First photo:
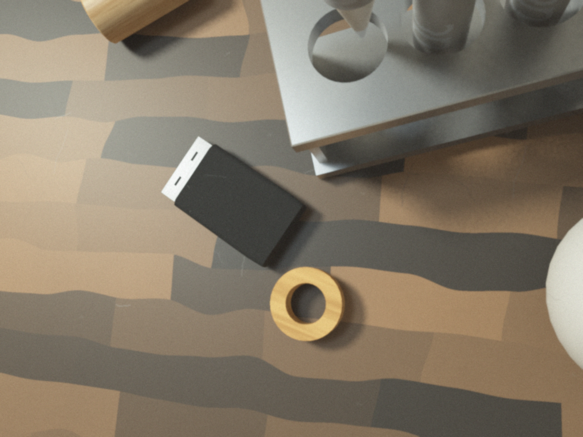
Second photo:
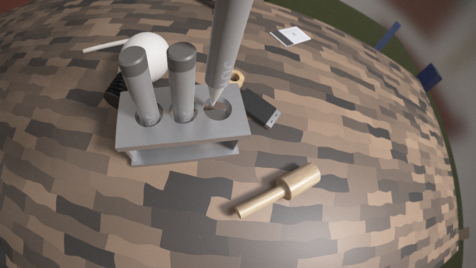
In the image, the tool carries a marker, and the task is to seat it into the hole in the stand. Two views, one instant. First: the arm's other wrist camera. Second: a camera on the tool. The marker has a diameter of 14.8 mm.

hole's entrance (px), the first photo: (347, 44)
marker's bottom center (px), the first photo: (362, 35)
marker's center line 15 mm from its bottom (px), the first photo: (356, 6)
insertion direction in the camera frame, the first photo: [0.21, 0.12, 0.97]
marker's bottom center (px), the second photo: (212, 105)
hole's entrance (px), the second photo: (217, 107)
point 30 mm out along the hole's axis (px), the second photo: (223, 80)
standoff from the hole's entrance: 3.0 mm
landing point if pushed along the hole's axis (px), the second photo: (211, 107)
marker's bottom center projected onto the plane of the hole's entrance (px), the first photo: (363, 40)

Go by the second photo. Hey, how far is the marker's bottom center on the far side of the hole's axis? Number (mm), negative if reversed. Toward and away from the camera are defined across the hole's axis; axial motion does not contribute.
-1.0

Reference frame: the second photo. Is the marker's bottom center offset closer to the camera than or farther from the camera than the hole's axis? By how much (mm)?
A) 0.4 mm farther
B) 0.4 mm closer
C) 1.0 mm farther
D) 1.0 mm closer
D

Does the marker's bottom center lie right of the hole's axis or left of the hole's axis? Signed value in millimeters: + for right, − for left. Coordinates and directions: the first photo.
+4.2
